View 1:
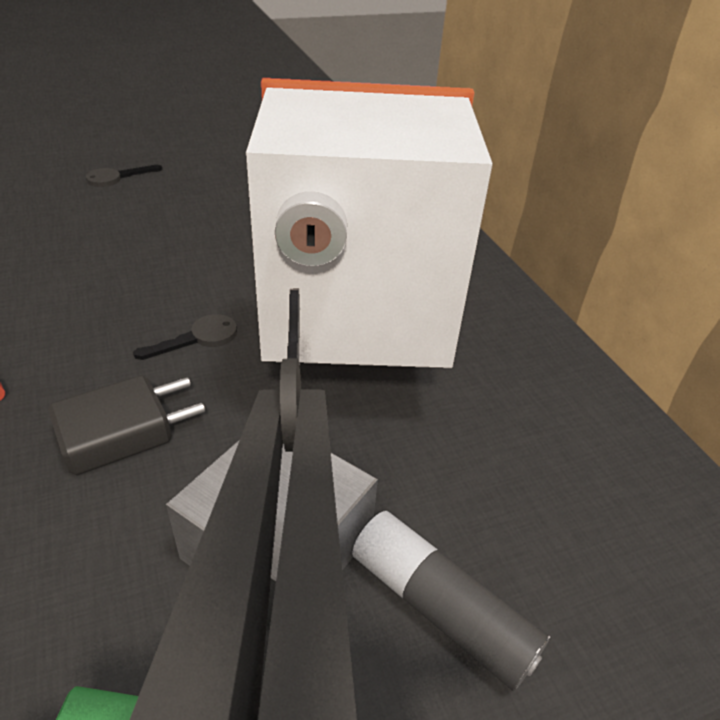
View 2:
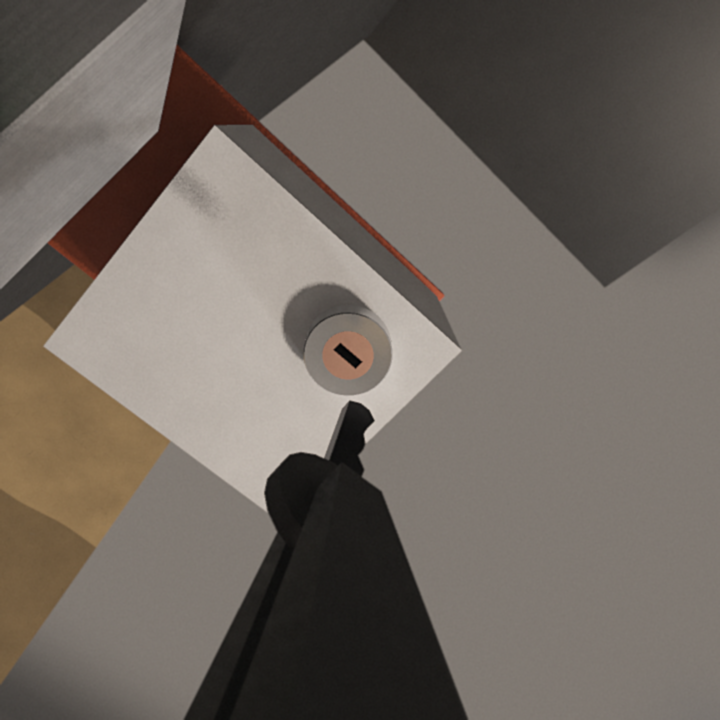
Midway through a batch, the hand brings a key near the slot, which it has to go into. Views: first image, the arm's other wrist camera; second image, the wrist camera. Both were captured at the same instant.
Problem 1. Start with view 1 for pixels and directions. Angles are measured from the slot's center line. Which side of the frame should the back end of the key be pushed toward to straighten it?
Left
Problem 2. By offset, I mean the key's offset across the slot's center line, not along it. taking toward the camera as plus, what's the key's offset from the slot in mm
+2.1 mm
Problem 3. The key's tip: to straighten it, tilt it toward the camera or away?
Away, by 6°.
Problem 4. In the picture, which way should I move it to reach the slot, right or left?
right
